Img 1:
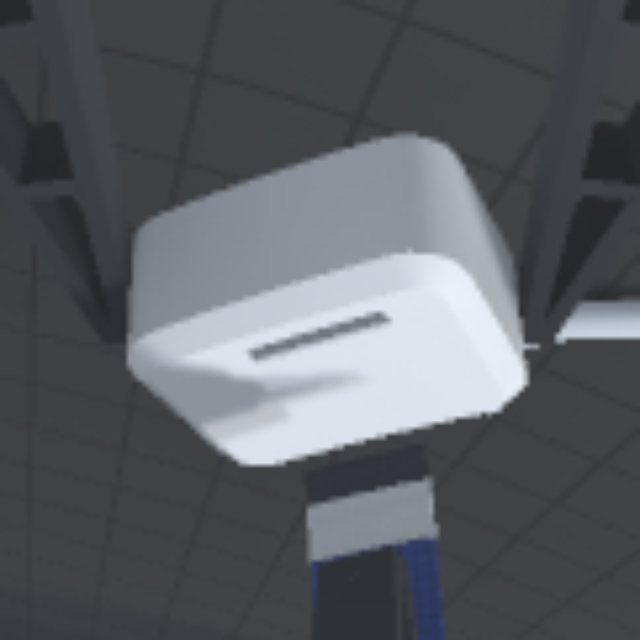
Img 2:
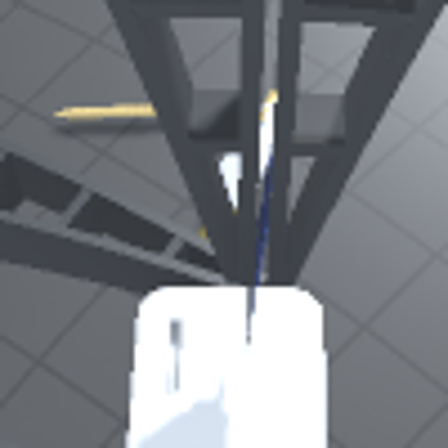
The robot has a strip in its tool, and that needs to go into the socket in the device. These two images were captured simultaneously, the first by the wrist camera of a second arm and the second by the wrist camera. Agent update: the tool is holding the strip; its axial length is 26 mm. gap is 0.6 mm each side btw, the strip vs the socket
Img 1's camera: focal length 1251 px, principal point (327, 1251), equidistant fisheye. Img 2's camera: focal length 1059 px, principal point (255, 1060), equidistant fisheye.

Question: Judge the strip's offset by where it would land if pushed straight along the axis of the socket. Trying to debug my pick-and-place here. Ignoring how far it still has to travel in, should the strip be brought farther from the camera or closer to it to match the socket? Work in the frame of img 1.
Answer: Closer
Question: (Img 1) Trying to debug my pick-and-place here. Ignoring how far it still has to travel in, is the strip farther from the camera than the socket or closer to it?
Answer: Farther
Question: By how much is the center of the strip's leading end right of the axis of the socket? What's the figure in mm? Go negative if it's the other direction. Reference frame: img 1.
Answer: 4.1
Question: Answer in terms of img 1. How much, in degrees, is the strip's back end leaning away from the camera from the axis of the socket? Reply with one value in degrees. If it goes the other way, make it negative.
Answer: 3.7
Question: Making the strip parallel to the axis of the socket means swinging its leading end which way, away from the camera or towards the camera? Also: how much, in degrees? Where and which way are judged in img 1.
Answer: away, 3.7°
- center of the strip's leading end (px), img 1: (365, 457)
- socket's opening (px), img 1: (315, 338)
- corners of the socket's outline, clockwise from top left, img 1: (244, 353), (381, 313), (388, 324), (253, 363)
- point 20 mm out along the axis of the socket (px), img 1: (320, 516)
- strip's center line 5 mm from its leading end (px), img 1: (368, 502)
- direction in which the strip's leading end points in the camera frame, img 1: [-0.06, -0.99, -0.11]
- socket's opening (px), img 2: (173, 354)
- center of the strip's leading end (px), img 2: (247, 320)
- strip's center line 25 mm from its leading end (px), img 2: (268, 193)
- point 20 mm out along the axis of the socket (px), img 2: (166, 264)
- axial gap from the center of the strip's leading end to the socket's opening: 8.1 mm
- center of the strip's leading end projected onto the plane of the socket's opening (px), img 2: (246, 354)
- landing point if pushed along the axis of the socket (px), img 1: (362, 391)
